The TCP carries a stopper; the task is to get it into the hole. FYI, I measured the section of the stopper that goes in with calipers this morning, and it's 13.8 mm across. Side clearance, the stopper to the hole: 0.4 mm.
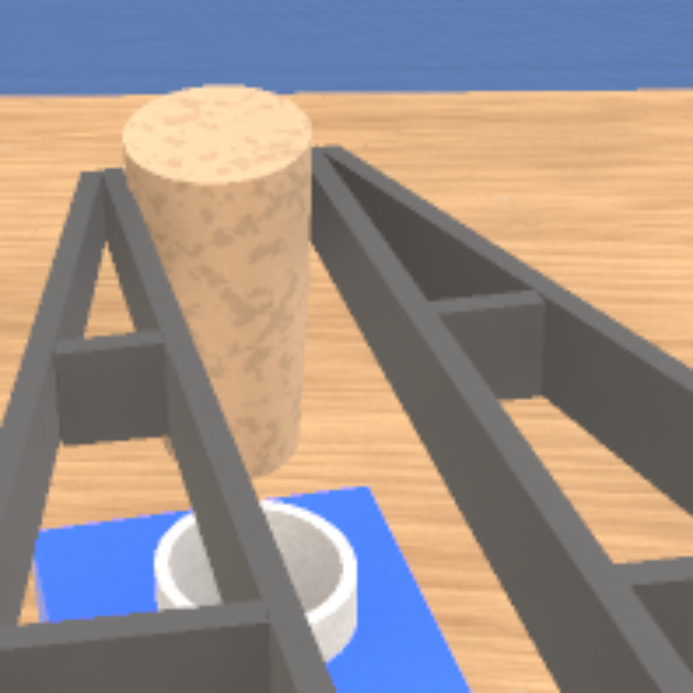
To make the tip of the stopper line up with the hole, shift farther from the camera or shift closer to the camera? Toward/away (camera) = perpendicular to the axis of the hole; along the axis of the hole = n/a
Closer

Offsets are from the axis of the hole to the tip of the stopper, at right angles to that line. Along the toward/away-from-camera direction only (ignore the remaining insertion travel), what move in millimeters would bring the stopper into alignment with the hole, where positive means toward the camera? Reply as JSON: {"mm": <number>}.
{"mm": 7.8}

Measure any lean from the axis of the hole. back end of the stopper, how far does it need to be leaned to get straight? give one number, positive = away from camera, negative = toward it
+4°

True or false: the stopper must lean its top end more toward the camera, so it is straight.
False
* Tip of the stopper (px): (230, 435)
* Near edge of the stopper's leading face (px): (231, 481)
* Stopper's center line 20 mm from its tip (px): (221, 249)
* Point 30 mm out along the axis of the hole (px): (244, 263)
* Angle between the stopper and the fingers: 82°
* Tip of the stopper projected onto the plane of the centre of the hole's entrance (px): (232, 504)
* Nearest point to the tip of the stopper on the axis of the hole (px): (252, 492)
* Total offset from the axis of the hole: 8.0 mm
